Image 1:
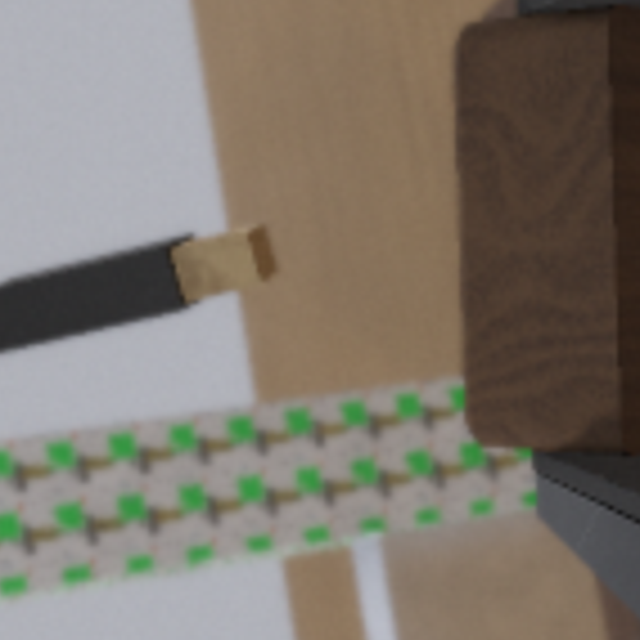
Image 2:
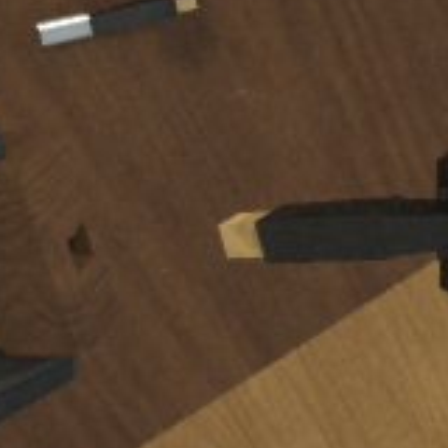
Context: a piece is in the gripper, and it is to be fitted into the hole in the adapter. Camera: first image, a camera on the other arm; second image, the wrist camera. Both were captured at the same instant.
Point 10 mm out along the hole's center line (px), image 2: [136, 247]
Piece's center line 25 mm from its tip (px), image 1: [50, 304]
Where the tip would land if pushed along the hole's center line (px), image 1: [496, 246]
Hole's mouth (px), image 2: [81, 248]
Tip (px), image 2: [232, 235]
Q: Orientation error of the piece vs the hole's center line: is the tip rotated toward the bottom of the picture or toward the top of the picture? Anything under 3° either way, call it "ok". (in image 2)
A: ok
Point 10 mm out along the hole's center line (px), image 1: [402, 230]
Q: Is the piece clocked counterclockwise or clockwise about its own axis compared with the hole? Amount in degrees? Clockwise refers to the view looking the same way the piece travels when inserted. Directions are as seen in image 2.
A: Clockwise, 11.5°
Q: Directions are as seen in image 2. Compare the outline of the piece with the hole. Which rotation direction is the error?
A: Clockwise
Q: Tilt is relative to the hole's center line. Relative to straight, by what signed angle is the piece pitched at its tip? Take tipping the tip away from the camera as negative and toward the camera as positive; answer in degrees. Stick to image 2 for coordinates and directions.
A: -19.6°
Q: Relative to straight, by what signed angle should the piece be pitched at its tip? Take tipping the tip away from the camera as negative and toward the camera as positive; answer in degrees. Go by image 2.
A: +19.6°
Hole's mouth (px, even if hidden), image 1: [494, 227]
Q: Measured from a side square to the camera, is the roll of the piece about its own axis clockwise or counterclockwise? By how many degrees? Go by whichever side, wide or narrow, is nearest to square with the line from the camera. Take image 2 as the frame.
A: Unclear from this view: probably between 8.0° clockwise and 30.0° counterclockwise. I'd look again from closer, or from another side.
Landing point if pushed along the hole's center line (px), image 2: [79, 238]
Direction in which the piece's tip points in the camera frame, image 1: [0.92, -0.22, -0.32]
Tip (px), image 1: [263, 253]
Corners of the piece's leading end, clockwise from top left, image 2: [217, 225], [238, 213], [247, 245], [226, 258]
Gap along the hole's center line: 27.3 mm
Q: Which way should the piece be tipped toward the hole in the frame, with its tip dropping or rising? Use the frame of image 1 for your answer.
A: dropping
